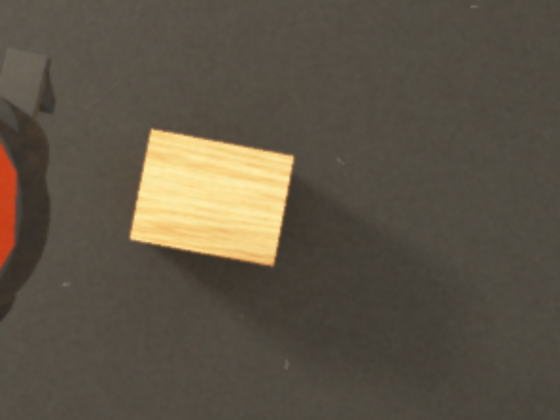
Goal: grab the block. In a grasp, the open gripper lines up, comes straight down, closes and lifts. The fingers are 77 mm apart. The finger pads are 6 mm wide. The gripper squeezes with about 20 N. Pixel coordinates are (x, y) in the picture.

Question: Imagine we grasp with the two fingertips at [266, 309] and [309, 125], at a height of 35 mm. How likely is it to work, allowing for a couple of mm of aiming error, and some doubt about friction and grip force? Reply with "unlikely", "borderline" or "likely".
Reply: unlikely
